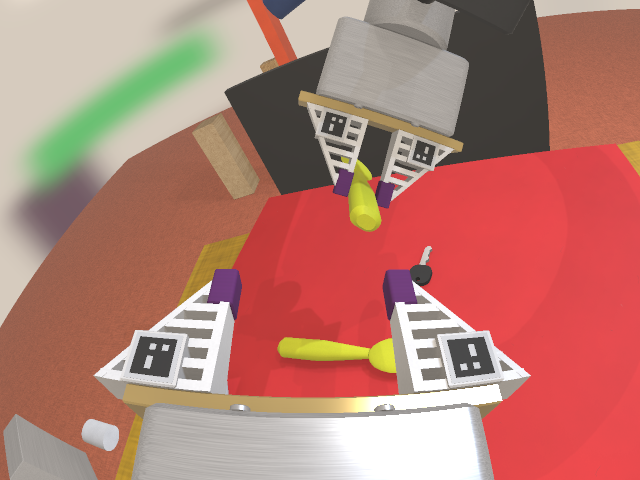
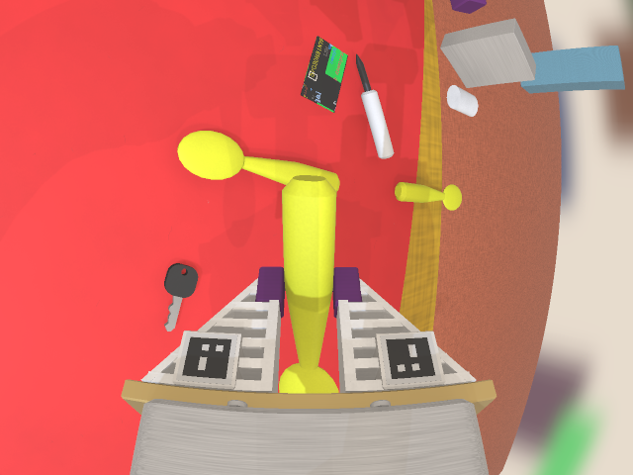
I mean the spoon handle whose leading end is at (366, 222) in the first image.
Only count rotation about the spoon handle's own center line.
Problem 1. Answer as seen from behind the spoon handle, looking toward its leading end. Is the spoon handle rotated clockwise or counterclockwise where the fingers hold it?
counterclockwise
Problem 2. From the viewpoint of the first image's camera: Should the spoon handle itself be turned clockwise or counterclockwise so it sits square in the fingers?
counterclockwise
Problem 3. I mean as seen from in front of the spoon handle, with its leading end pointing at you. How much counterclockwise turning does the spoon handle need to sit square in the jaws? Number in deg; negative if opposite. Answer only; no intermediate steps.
16
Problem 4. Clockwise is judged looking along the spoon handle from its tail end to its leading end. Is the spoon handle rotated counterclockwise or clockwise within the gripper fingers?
counterclockwise
